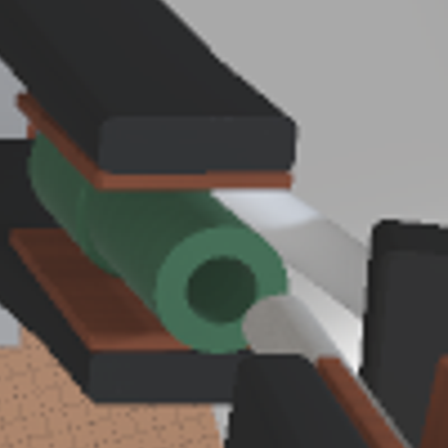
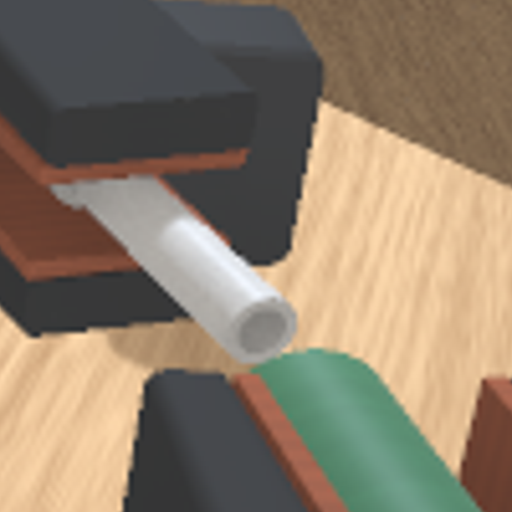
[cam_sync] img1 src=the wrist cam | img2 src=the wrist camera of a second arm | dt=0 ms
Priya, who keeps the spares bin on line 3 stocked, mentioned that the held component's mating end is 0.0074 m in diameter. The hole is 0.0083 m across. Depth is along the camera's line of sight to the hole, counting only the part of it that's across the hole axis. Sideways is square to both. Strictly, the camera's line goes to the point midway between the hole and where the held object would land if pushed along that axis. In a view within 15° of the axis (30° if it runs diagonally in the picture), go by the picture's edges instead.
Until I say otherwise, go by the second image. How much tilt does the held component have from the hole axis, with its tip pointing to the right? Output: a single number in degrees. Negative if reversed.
9
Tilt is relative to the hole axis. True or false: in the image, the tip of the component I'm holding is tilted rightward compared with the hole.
True
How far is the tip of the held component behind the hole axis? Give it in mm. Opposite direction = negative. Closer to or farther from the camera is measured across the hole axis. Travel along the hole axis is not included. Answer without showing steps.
-0.1
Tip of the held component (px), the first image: [277, 323]
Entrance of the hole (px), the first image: [221, 290]
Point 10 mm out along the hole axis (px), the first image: [257, 325]
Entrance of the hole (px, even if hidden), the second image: [301, 421]
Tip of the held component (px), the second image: [262, 331]
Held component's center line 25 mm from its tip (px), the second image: [125, 198]
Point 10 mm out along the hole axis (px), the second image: [257, 354]
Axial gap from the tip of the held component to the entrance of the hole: 12.3 mm
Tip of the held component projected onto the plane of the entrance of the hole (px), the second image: [317, 412]
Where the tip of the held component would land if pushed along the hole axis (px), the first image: [231, 280]
